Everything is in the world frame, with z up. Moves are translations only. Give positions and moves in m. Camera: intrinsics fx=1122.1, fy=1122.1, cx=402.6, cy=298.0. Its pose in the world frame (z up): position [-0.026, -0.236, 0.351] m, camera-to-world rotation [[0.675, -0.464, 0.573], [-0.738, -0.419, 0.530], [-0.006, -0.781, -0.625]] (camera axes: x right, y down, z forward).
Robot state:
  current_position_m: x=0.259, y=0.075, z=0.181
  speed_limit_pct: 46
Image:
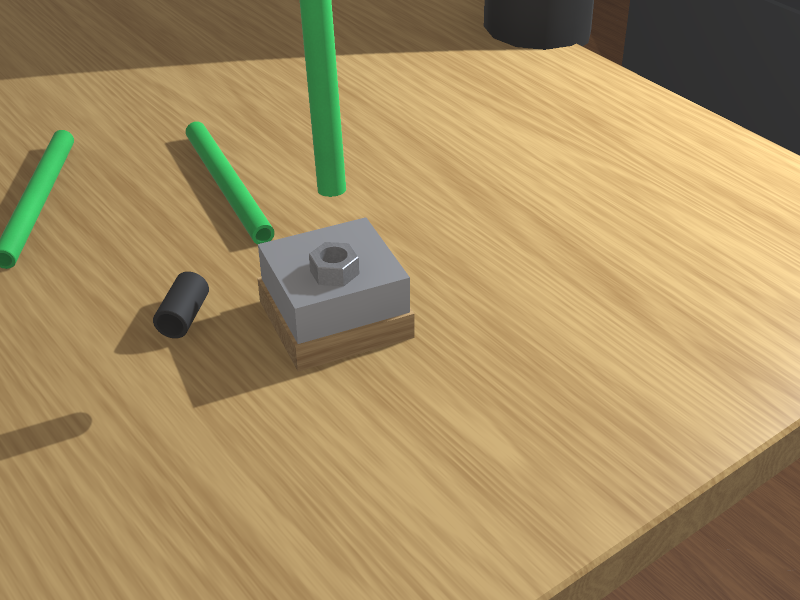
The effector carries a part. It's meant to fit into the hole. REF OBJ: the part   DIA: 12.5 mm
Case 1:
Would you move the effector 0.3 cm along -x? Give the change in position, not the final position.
x=-0.003, y=0.000, z=0.000

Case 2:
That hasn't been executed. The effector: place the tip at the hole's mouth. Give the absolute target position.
x=0.259, y=0.077, z=0.145
